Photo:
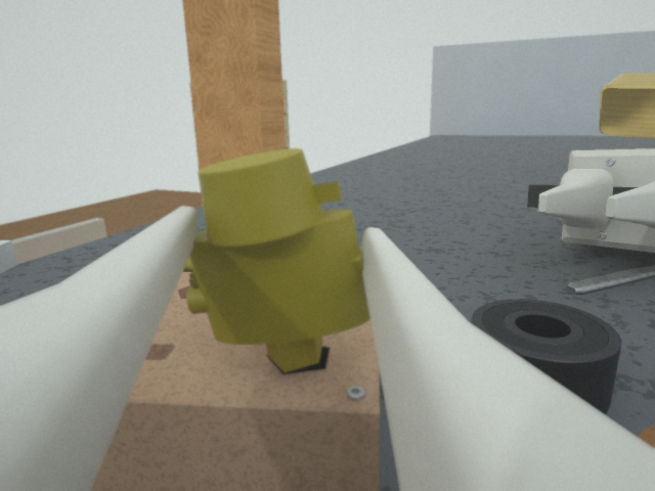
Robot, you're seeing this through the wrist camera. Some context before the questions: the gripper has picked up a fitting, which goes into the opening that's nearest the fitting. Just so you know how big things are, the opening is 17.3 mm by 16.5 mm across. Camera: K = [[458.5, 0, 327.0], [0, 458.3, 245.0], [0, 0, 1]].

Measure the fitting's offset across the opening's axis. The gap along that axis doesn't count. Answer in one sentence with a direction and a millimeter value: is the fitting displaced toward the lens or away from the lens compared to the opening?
It is displaced 5.5 mm toward the lens.

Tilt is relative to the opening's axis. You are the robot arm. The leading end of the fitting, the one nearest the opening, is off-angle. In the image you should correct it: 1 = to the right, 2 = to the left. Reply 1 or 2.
2

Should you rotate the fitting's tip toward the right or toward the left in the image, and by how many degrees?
Toward the left, 10°
